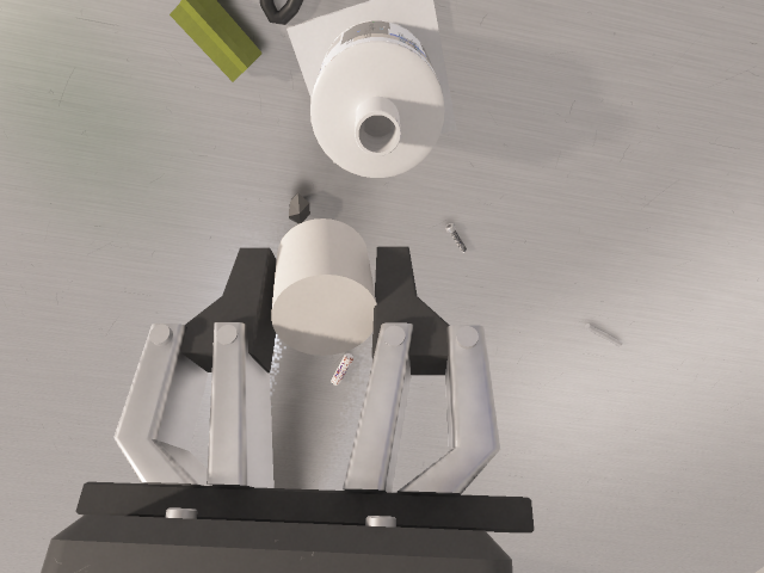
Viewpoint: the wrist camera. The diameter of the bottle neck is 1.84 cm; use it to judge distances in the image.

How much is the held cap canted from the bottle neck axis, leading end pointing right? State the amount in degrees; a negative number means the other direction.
-6

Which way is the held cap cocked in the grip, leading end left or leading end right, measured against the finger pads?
Left

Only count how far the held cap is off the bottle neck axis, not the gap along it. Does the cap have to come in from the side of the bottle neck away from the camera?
Yes

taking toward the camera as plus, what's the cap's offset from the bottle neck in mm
-5 mm

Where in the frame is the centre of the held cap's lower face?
(323, 257)

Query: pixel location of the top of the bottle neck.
(377, 134)

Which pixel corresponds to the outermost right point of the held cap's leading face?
(367, 258)

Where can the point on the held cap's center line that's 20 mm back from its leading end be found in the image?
(325, 305)

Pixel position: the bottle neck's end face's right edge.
(401, 136)

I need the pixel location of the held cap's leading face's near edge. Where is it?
(324, 218)

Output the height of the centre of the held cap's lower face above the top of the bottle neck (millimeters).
82 mm

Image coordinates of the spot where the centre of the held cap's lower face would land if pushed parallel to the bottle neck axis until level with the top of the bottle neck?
(340, 143)
